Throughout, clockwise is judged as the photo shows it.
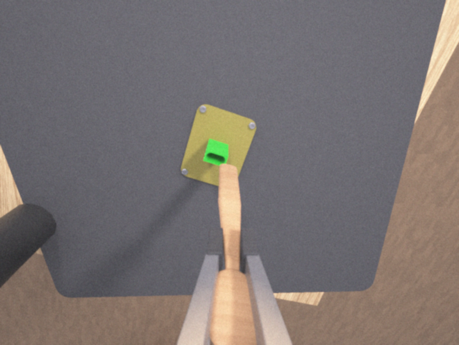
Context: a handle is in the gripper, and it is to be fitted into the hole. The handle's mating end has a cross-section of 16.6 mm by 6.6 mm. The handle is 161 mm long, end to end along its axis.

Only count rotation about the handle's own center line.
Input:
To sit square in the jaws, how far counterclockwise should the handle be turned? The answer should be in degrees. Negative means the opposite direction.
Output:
13

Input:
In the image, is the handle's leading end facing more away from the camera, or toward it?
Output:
away
